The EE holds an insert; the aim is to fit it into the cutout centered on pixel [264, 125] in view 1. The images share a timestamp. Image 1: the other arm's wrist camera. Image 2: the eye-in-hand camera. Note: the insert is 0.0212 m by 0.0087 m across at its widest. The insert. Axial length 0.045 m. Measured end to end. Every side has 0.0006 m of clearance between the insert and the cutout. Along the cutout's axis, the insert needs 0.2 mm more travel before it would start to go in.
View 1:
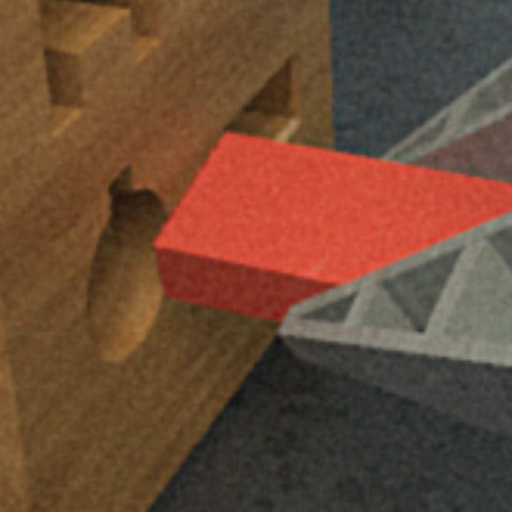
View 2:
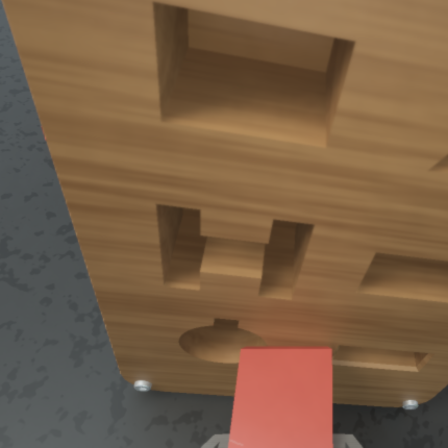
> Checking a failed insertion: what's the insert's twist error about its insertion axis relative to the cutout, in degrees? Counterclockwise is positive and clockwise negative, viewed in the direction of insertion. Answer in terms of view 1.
12°
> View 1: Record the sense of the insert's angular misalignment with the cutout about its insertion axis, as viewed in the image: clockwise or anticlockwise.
anticlockwise
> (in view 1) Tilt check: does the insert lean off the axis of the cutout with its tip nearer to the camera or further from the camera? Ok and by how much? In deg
0°
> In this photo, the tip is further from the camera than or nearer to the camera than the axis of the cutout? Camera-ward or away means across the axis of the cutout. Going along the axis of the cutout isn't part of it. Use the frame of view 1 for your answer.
Nearer
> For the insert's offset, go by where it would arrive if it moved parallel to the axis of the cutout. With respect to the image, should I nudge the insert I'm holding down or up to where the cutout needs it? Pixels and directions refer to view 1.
up
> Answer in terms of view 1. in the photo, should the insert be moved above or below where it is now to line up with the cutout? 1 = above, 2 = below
1
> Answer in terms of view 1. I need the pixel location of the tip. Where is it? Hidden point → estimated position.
(189,211)
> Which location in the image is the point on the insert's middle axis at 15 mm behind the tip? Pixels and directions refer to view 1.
(301,233)
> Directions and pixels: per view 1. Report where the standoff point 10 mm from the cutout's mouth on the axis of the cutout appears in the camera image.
(334,137)
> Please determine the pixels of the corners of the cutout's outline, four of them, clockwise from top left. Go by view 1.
(296,56), (298,119), (231,197), (227,130)
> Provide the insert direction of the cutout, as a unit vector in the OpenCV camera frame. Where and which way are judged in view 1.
[-0.92, -0.17, 0.34]
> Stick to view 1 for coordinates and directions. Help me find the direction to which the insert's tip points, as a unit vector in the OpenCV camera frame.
[-0.92, -0.18, 0.34]
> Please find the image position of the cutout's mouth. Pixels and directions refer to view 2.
(380,359)
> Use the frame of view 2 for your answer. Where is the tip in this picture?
(287,352)
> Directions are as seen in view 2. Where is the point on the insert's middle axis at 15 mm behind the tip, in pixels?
(284,417)
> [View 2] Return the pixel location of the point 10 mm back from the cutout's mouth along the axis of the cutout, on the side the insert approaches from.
(384,400)
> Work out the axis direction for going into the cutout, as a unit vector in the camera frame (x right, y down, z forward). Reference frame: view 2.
[0.00, -0.75, 0.66]
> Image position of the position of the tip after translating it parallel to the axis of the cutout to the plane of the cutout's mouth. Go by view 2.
(287,351)
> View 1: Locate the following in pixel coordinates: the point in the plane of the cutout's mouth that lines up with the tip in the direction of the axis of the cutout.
(187,211)
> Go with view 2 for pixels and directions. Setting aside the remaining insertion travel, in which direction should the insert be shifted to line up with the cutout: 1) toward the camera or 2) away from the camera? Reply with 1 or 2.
2
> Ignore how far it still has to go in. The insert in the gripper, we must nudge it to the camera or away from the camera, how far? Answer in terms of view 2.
Away from the camera, 5.2 mm.
